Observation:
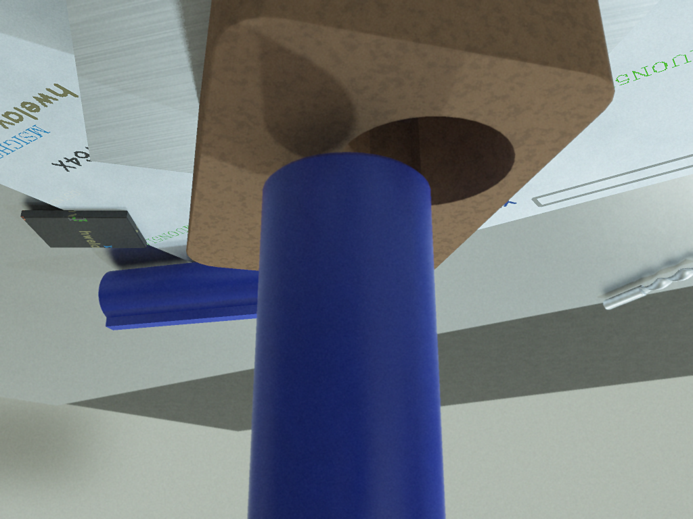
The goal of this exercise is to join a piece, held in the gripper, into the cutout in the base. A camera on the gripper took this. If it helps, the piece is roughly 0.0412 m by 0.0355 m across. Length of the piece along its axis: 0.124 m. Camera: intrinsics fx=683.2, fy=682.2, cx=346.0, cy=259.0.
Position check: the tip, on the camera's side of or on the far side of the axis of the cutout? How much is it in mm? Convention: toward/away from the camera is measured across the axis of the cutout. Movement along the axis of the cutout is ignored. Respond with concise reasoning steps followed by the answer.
Tip at (346, 190), cutout at (424, 166)
Gap along the axis ≈ 9.7 mm
Pushed straight in, it lands at (346, 151)
Its miss has a component of 18.8 px towards the camera
Scale that way ≈ 2.28 px/mm
Offset = 18.8 / 2.28 = 8.2 mm
Answer: Camera's side, 8.2 mm
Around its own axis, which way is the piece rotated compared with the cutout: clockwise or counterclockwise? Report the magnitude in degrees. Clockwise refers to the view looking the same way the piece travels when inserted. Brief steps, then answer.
Across its tip, its midline runs from (269, 190) to (423, 190)
Matched to the cutout, that would run from (270, 181) to (418, 198)
So it's rolled about 15° counterclockwise
Answer: Counterclockwise, 15 degrees
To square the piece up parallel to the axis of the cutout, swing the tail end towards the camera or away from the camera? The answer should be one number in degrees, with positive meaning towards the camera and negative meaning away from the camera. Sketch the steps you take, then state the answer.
If it were straight, the piece would be seen about 62° from end-on
It's seen about 64° from end-on
Its tail end leans 64 - 62 = 2° away from the camera, so its tip points towards the camera
Answer: 2
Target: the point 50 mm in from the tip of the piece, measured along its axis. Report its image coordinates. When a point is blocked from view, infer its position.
(346, 429)
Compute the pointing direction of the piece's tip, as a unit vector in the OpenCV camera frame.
[0.00, -0.94, 0.35]
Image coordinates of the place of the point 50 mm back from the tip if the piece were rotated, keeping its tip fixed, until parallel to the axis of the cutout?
(348, 428)
